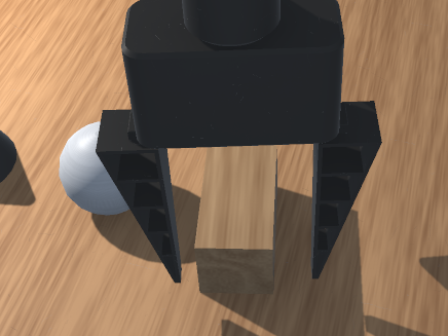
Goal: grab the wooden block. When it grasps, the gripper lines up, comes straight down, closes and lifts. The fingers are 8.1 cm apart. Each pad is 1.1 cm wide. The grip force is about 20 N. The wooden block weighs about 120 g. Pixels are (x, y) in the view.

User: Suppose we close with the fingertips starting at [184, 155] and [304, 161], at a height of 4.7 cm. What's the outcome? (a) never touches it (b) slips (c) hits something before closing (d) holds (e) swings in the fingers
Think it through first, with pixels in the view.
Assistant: Way in: clear.
Between the pads: nothing. They close 0.2 cm short of it.
Answer: a
